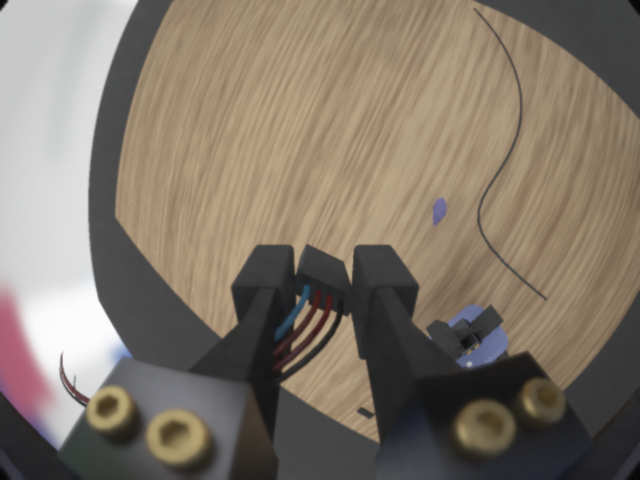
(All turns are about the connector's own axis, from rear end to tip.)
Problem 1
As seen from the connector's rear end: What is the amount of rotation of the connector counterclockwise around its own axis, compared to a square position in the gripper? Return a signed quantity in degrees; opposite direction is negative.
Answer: -26
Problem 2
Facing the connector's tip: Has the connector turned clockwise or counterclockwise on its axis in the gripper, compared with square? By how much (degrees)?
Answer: counterclockwise, 26°
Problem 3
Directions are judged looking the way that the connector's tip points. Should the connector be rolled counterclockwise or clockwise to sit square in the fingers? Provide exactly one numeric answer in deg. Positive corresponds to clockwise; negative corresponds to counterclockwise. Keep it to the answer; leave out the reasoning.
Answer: -26
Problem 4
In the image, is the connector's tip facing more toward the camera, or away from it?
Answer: away
